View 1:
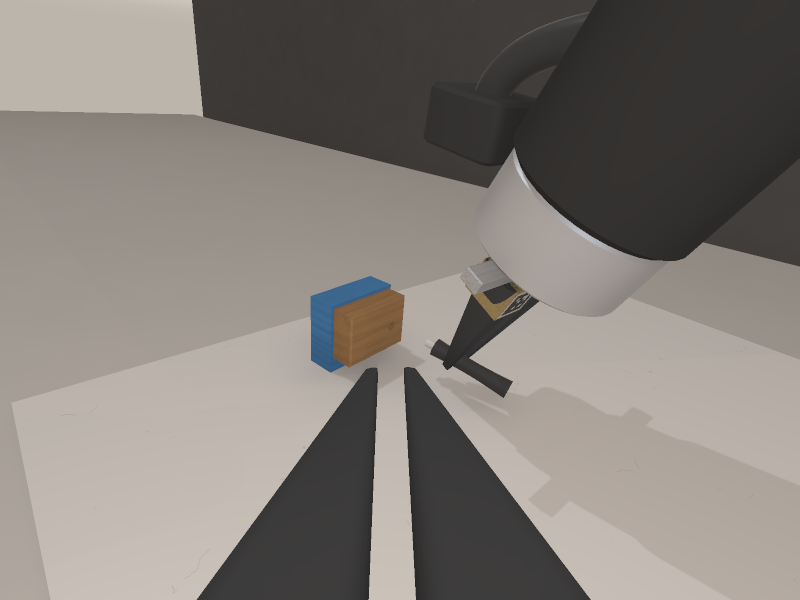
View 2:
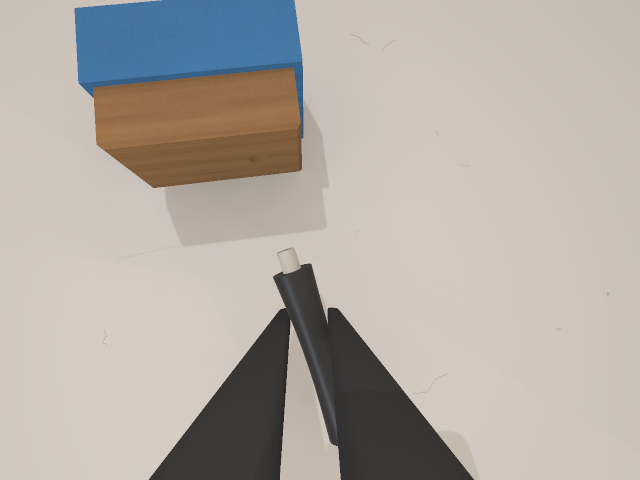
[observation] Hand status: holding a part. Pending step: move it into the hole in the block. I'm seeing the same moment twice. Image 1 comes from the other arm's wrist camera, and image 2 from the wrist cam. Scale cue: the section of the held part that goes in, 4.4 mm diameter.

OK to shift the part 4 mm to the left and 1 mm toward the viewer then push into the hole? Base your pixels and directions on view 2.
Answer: Not yet. Tilt the part's back end 12° to the left and 13° toward the viewer, pivoting on its tip. Then make that move, and slide it straight in.
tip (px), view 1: (426, 342)
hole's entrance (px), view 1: (391, 326)
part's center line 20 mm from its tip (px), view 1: (460, 361)
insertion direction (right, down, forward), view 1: [-0.76, -0.32, 0.57]
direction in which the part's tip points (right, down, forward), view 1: [-0.83, -0.46, 0.31]
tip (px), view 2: (285, 250)
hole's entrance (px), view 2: (259, 158)
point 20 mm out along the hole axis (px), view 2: (268, 242)
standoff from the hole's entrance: 22 mm
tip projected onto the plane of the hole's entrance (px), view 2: (274, 159)
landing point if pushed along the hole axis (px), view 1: (395, 326)
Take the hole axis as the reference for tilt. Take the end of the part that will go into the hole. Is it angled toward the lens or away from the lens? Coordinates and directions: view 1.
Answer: Toward the lens
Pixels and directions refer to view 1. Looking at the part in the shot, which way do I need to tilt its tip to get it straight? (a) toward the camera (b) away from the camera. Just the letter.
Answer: b
